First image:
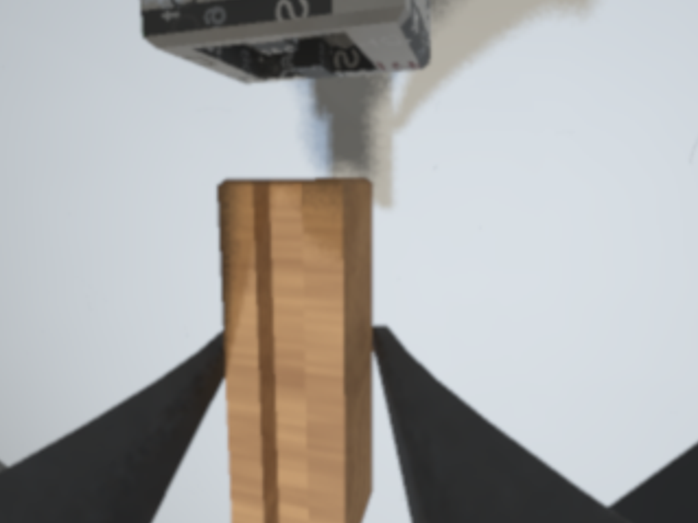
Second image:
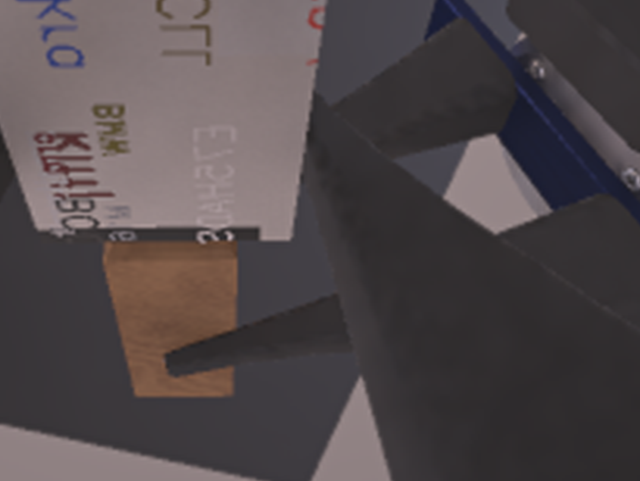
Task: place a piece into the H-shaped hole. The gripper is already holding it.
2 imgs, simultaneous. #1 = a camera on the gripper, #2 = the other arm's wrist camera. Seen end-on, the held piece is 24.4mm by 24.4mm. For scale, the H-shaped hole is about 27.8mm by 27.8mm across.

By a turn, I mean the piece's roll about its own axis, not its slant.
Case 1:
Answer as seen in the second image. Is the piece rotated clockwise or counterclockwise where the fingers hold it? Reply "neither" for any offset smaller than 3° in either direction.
clockwise
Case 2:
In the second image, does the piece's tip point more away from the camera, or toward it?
toward
